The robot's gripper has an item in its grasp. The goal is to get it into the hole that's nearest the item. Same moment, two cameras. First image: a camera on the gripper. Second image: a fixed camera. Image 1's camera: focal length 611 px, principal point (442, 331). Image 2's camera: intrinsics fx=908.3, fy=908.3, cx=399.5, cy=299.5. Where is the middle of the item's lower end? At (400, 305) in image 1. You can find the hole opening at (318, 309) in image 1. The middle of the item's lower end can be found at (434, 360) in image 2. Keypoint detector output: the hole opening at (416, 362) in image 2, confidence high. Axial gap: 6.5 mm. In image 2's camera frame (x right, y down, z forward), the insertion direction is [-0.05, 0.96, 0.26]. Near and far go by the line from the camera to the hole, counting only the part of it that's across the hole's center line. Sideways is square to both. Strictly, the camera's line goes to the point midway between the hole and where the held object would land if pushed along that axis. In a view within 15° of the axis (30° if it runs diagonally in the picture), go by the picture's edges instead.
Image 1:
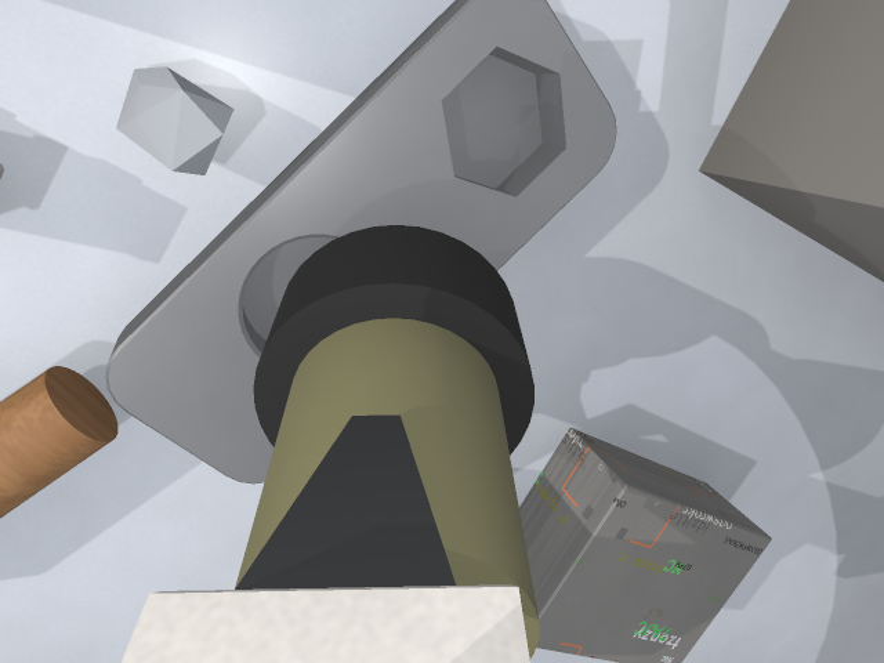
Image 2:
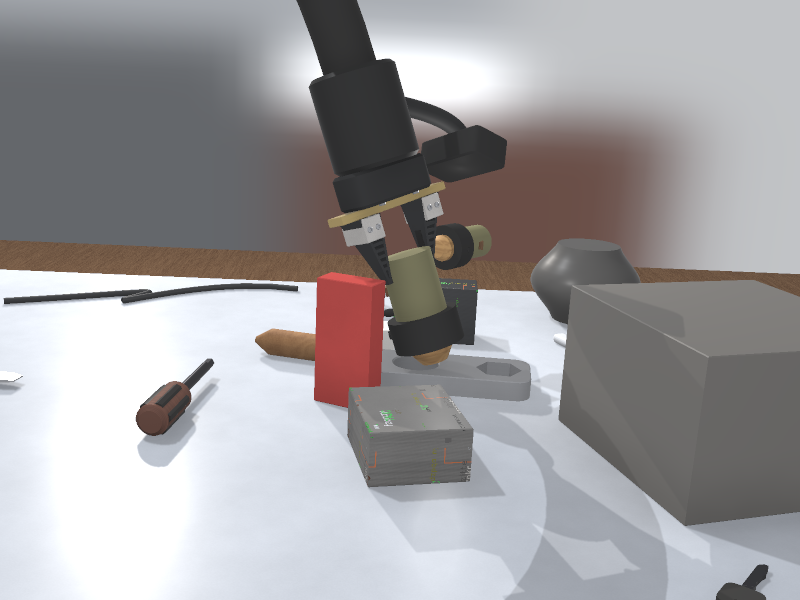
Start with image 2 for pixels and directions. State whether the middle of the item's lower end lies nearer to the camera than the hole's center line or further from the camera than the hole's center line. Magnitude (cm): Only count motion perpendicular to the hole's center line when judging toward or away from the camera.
1.23 cm nearer
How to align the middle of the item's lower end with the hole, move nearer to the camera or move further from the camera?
Further
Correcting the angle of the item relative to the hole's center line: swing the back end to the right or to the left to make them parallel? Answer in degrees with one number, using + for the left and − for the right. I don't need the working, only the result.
-19
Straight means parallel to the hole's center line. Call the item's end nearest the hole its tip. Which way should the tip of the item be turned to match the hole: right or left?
Left
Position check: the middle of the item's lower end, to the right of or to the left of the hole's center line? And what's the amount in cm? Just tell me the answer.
1.42 cm right
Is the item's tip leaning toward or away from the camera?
It's leaning toward the camera.
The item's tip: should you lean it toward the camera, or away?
away
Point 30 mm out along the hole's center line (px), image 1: (339, 360)
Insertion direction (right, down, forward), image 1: [-0.31, -0.37, 0.88]
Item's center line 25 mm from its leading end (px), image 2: (425, 328)
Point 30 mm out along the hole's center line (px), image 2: (418, 324)
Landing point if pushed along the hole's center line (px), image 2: (434, 368)
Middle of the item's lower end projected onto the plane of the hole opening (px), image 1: (393, 296)
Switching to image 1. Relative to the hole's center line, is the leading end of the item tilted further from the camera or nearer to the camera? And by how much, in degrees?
3 degrees nearer
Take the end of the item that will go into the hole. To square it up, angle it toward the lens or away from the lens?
Away from the lens
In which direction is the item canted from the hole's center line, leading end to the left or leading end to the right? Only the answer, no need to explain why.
Right
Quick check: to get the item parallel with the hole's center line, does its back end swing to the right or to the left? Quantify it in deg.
19 degrees right
